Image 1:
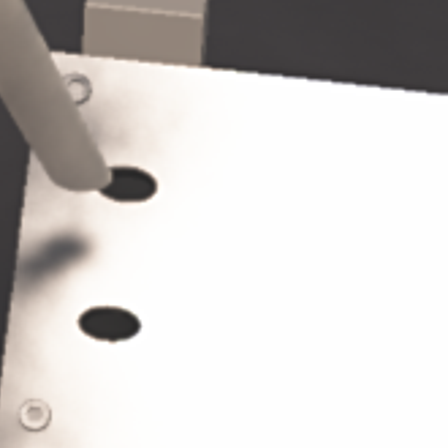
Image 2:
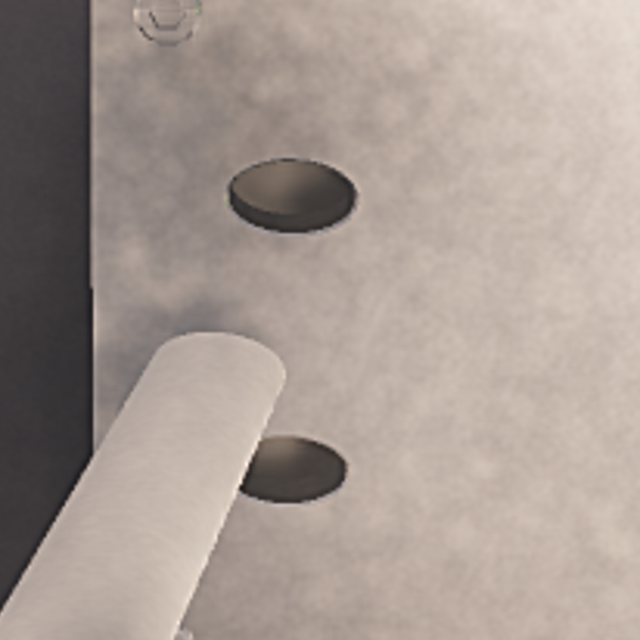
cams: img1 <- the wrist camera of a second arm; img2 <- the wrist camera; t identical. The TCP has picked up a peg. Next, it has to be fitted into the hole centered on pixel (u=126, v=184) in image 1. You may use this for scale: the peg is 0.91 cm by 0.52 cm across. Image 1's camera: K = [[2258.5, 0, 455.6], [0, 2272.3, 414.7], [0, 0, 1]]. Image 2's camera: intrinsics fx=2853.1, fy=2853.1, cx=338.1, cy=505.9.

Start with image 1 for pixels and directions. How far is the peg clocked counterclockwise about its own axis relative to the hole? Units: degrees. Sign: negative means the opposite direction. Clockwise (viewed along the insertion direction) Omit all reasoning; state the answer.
-1.8
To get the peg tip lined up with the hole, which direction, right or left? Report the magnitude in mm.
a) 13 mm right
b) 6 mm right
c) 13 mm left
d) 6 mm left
b
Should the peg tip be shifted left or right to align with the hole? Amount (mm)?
right, 6 mm
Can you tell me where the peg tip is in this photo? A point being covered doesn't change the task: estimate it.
(80, 175)
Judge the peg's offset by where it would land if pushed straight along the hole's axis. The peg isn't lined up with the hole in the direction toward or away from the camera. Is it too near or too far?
Too near
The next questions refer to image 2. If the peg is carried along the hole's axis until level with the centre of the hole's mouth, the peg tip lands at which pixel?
(226, 274)
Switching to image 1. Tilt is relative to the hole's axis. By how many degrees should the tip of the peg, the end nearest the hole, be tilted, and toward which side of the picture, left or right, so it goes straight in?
6.4° to the left
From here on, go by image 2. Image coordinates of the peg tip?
(219, 367)
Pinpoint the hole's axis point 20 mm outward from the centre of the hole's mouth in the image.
(292, 278)
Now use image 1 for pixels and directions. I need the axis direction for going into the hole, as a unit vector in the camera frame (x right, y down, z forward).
[-0.09, 0.20, 0.98]
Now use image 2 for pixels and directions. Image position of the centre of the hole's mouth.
(291, 198)
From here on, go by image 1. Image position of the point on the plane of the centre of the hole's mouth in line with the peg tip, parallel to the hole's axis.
(90, 219)
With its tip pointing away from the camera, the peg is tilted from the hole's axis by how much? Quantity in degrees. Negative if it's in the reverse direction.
-3.7
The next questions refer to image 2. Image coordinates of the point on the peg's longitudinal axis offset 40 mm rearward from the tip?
(109, 582)
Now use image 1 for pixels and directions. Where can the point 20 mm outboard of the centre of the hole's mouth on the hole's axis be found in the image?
(119, 141)
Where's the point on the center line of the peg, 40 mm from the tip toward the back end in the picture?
(18, 63)
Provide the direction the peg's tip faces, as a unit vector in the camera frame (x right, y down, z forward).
[0.03, 0.24, 0.97]
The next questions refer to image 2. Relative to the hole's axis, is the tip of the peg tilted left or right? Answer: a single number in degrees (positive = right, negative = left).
7.3
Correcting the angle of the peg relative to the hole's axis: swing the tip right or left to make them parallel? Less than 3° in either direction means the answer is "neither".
left
